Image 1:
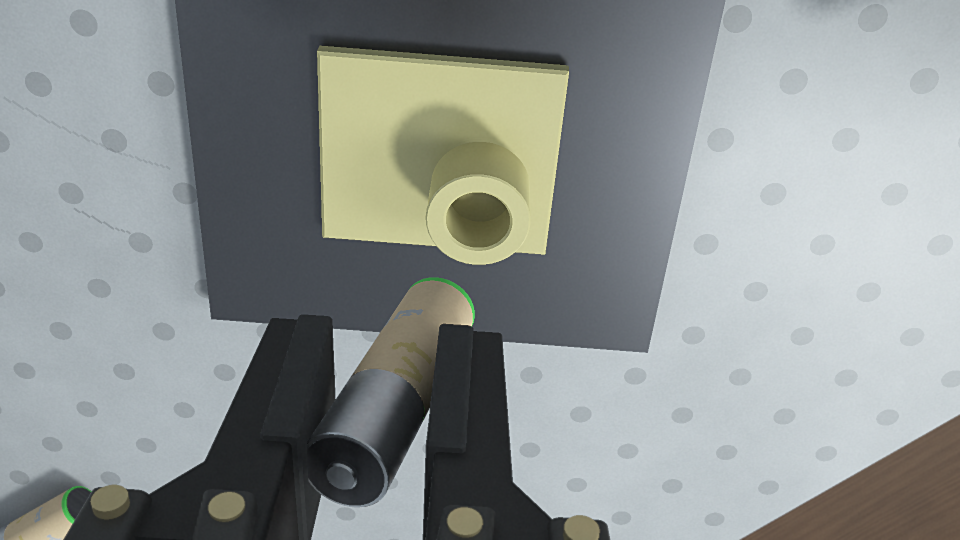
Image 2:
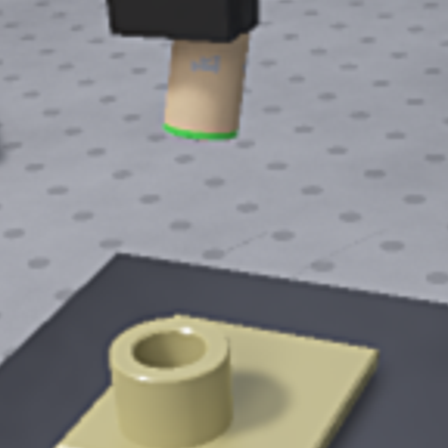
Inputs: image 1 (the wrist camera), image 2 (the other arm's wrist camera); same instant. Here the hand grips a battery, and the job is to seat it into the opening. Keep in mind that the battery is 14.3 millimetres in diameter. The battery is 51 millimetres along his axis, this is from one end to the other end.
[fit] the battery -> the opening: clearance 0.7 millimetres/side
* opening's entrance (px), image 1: (477, 221)
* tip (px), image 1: (440, 308)
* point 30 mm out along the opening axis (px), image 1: (472, 293)
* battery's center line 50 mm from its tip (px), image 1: (343, 472)
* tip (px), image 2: (200, 133)
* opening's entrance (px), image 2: (169, 347)
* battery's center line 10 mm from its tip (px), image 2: (206, 80)
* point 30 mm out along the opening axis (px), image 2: (159, 218)
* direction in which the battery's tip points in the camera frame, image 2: [-0.09, 0.91, 0.41]
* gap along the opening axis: 46.1 mm
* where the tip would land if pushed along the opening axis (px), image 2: (212, 338)
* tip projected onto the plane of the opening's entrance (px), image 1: (453, 193)

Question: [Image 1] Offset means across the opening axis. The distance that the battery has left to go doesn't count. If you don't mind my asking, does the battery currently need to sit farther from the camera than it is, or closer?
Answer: farther

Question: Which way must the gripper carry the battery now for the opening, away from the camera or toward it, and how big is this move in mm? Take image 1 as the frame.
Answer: Away from the camera, 7.0 mm.

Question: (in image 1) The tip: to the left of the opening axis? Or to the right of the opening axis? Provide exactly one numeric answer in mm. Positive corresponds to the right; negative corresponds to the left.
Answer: -6.4

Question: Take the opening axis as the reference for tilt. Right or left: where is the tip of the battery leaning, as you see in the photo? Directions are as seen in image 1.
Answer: right

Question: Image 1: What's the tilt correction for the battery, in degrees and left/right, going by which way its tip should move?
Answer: 13° left

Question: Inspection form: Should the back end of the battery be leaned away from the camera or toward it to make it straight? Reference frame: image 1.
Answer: The back end should be leaned 4° away from the camera.

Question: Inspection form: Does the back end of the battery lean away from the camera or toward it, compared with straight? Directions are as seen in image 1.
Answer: The back end leans 4° toward the camera.

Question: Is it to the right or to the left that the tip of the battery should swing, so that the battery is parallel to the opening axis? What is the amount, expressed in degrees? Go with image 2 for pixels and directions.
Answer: right, 10°

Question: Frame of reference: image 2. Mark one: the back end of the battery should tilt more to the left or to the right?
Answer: left

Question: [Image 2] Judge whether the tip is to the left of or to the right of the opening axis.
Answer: right

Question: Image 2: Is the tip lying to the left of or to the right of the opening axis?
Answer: right
